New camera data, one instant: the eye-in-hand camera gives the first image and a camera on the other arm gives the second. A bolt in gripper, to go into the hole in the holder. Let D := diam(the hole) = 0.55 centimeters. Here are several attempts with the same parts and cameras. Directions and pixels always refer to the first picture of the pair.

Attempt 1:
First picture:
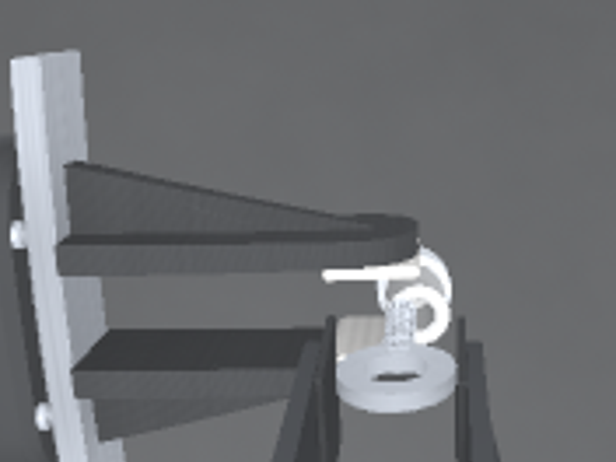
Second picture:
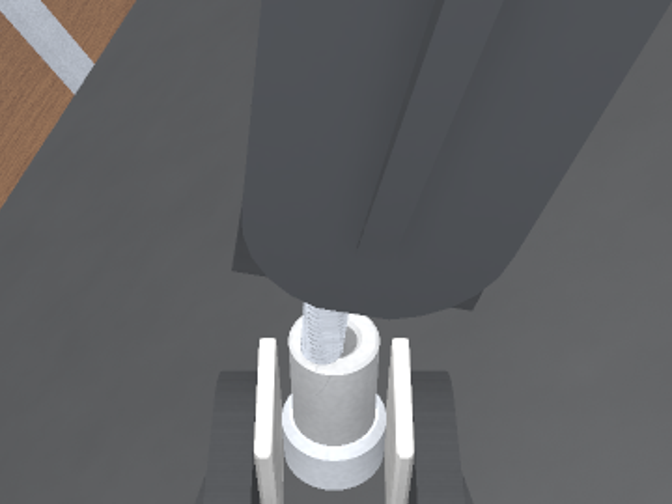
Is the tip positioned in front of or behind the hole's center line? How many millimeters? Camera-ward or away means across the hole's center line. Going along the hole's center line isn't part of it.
1.7 mm in front
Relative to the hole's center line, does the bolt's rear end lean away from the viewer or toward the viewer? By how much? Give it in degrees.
4° away
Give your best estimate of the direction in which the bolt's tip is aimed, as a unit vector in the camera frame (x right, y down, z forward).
[0.00, -0.14, 0.99]

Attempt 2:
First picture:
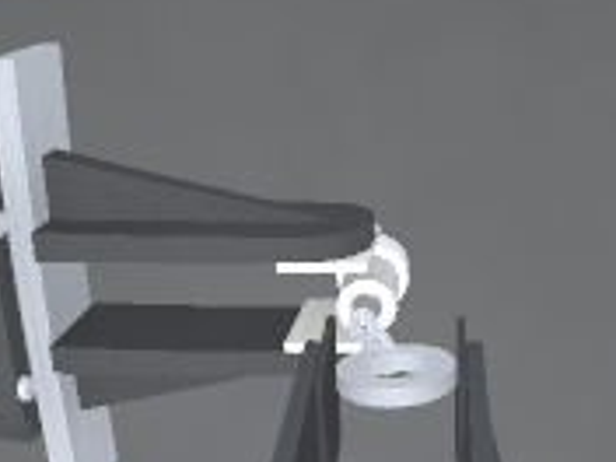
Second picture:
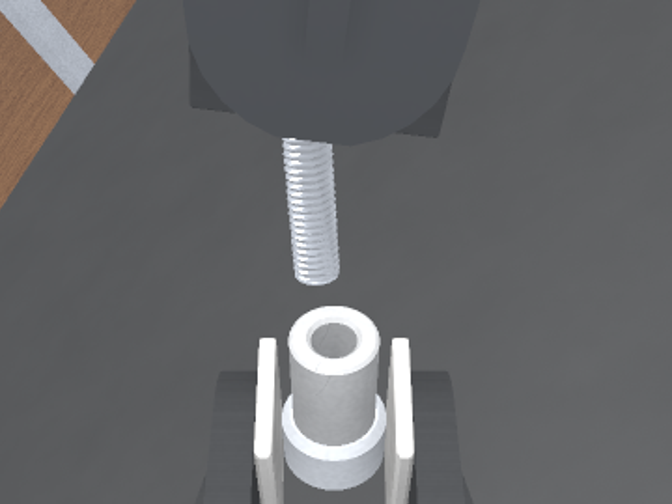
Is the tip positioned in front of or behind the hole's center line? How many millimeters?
1.8 mm in front
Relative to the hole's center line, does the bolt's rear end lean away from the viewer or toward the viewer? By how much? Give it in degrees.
7° toward
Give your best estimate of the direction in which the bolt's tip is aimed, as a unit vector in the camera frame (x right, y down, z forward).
[-0.27, -0.07, 0.96]

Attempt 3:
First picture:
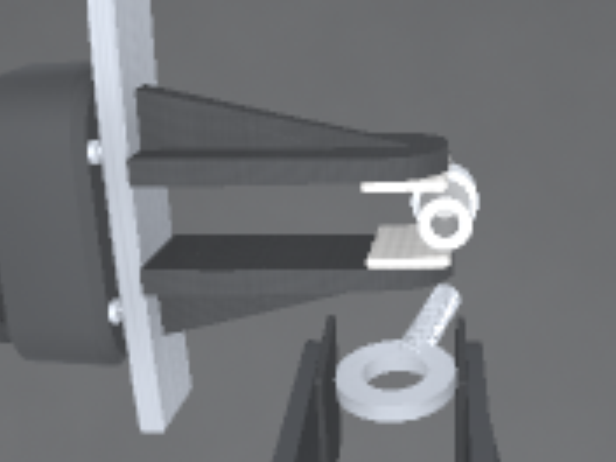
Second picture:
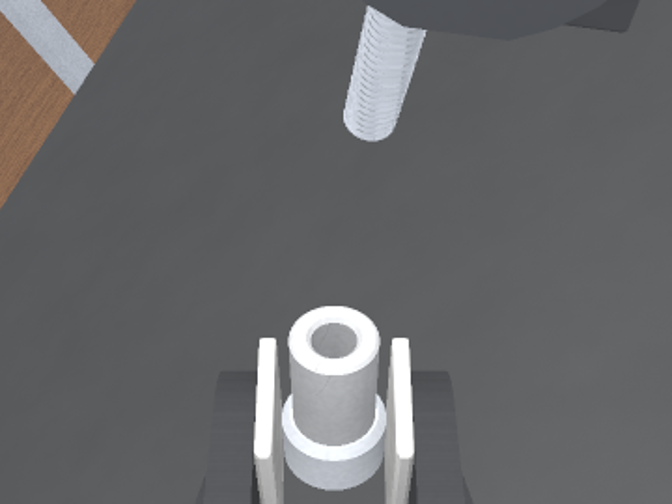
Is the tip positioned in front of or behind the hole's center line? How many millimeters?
3.2 mm behind
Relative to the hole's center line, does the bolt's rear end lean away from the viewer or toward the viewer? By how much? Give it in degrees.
9° away
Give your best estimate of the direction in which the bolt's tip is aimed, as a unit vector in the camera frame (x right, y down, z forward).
[0.30, -0.28, 0.91]

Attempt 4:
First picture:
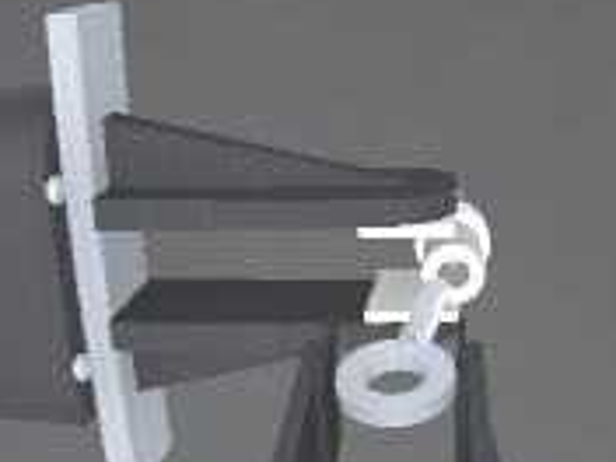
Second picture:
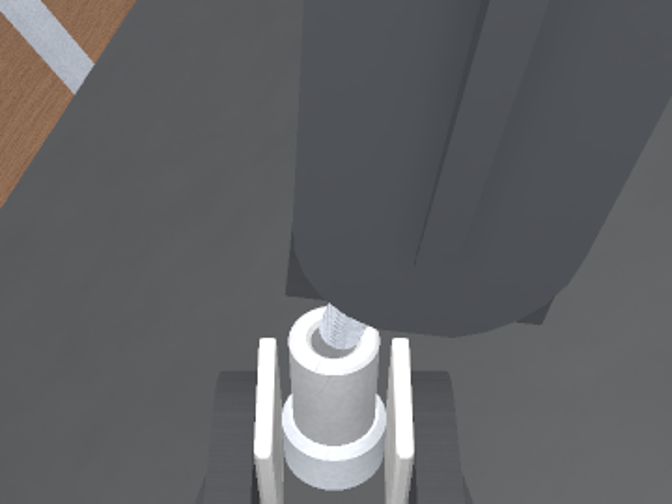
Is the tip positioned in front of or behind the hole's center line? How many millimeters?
0.8 mm behind
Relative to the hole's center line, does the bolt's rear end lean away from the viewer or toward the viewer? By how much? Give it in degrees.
13° away
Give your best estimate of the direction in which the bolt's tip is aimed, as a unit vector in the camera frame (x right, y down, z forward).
[0.24, -0.35, 0.91]

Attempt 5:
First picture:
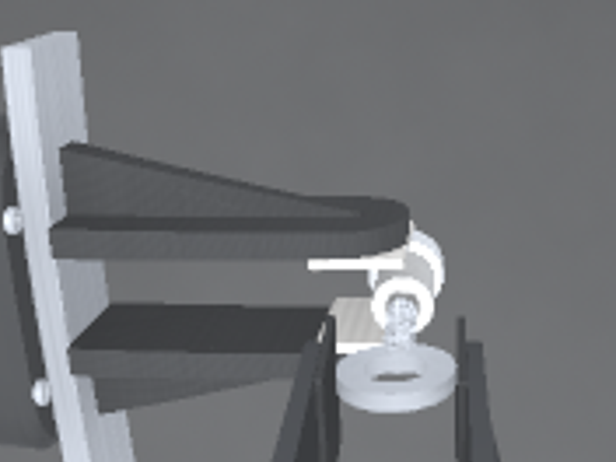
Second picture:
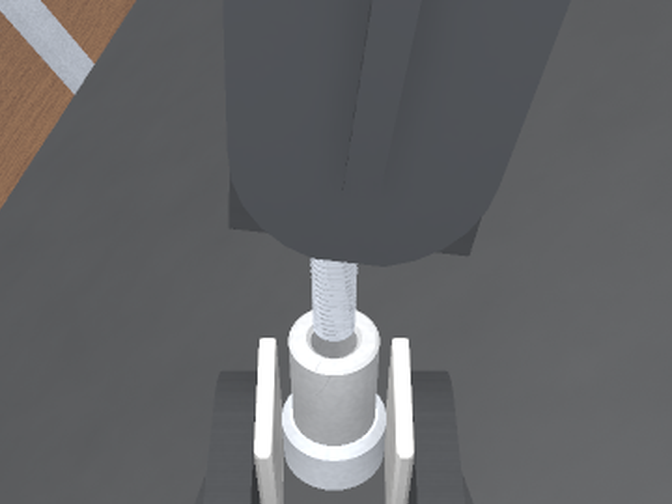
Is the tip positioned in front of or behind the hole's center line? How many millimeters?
0.0 mm
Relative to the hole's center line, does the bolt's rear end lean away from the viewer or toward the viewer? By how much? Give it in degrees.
0°
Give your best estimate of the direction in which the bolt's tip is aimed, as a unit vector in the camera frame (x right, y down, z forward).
[0.00, -0.14, 0.99]

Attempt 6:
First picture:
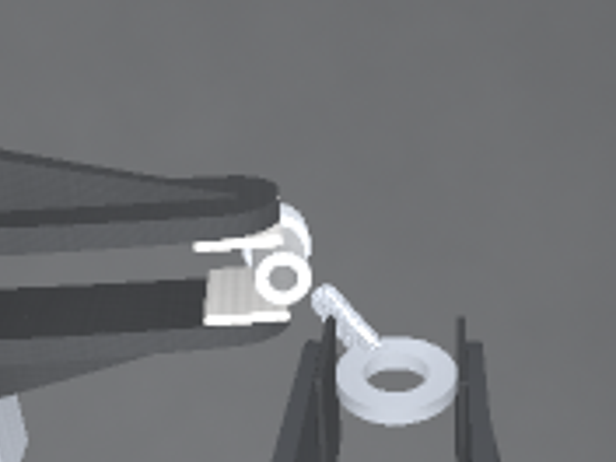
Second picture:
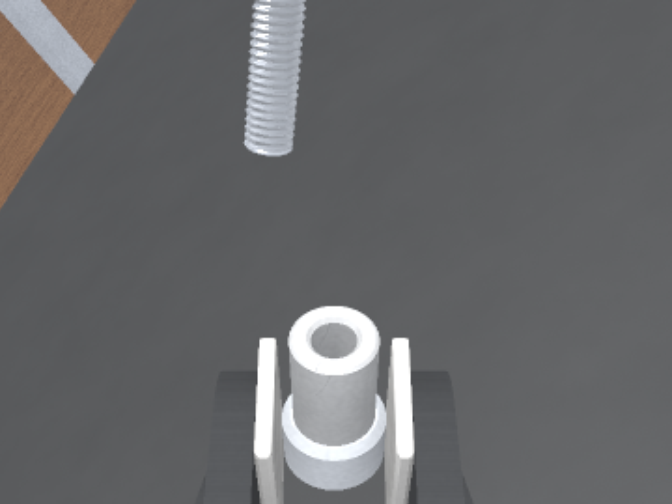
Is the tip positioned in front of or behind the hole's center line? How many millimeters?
5.9 mm in front
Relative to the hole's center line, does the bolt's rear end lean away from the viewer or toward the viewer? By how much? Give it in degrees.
9° away
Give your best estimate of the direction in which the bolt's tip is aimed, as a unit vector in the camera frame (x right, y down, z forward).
[-0.50, -0.30, 0.81]
